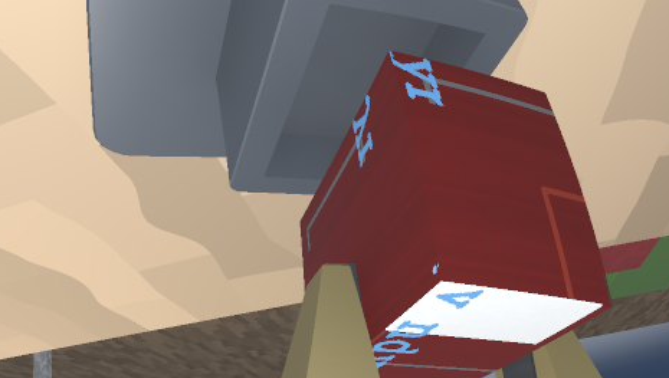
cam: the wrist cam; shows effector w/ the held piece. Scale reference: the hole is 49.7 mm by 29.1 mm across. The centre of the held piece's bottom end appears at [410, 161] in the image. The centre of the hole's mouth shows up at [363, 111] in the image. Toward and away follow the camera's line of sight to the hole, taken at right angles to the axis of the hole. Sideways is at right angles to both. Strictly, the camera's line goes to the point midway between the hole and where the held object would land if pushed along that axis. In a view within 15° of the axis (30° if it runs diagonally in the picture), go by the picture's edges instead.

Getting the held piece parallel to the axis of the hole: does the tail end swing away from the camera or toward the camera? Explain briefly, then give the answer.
If it were straight, the held piece would be seen about 58° from end-on
It's seen about 55° from end-on
Its tail end leans 58 - 55 = 3° toward the camera, so its leading end points away from the camera
=> away

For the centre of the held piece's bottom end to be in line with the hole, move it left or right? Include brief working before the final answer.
Leading end at [410, 161], hole at [363, 111]
Gap along the axis ≈ 13.2 mm
Pushed straight in, it lands at [393, 105]
Its miss has a component of 29.7 px right
Scale that way ≈ 5.07 px/mm
Offset = 29.7 / 5.07 = 5.9 mm
=> left
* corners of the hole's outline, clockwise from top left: [329, 3], [485, 33], [383, 184], [263, 176]
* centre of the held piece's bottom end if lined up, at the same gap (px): [379, 167]
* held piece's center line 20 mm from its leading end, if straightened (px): [436, 263]
